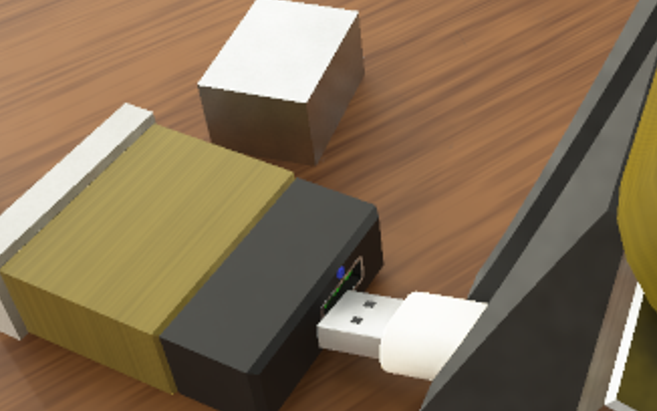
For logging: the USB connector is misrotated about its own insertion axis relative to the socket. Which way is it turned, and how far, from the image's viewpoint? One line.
clockwise 18 degrees
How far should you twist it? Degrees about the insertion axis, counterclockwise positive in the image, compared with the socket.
+18
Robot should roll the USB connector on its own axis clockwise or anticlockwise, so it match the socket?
anticlockwise
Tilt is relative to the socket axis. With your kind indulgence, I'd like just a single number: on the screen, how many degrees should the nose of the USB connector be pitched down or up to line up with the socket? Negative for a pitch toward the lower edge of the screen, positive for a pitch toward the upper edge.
+10°
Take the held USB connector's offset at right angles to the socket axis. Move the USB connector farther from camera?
Yes
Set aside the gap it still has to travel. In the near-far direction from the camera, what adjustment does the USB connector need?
Move it farther from the camera.
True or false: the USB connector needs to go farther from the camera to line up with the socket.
True
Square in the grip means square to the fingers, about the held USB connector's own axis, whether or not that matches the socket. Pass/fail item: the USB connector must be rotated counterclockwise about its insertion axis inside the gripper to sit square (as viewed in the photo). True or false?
True
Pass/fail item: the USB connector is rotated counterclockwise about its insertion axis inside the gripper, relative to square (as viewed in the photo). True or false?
False
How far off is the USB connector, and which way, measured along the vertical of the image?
4.7 mm toward the bottom
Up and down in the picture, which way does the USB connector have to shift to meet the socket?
Up
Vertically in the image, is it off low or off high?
Low
